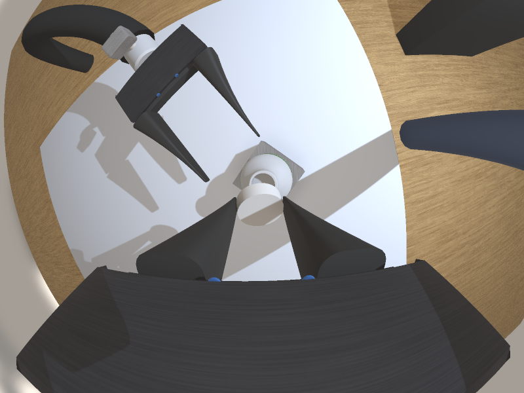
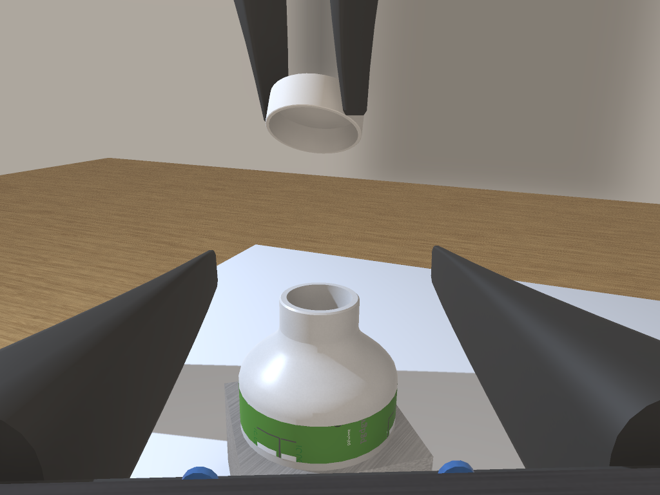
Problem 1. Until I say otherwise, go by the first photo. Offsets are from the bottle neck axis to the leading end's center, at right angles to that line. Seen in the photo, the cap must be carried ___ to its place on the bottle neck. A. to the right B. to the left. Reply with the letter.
B
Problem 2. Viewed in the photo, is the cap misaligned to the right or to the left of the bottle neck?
Right
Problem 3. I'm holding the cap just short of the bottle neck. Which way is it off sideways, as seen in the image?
Right.
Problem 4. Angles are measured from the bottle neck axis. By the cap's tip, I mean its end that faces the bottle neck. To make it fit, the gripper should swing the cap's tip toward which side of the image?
Right
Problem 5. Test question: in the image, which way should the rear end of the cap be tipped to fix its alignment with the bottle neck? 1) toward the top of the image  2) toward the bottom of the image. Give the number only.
1
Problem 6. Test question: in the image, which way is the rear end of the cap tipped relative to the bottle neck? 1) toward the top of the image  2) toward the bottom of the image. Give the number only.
2
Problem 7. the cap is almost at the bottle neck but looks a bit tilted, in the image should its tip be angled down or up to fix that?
its tip should be angled down.
